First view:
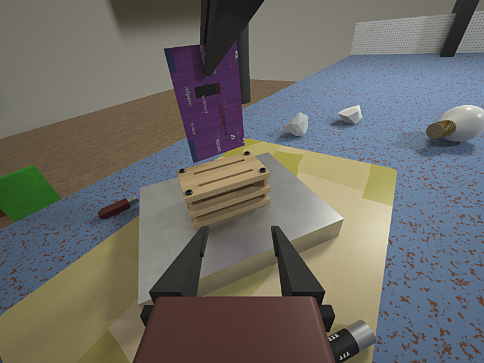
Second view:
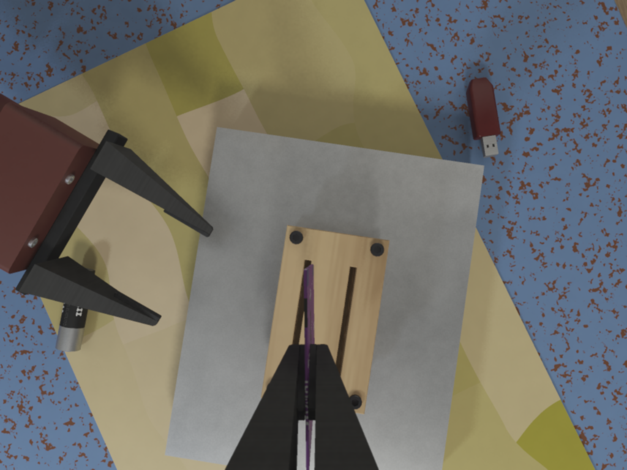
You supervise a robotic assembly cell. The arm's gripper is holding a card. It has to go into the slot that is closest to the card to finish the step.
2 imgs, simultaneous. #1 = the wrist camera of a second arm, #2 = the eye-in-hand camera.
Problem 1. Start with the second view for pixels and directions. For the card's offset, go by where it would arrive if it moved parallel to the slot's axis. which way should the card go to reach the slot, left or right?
left
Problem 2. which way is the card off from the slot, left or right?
right
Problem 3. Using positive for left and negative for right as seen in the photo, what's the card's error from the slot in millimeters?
-7.3 mm
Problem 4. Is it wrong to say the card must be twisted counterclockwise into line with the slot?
Yes
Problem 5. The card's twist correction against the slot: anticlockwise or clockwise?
The twist correction is clockwise.
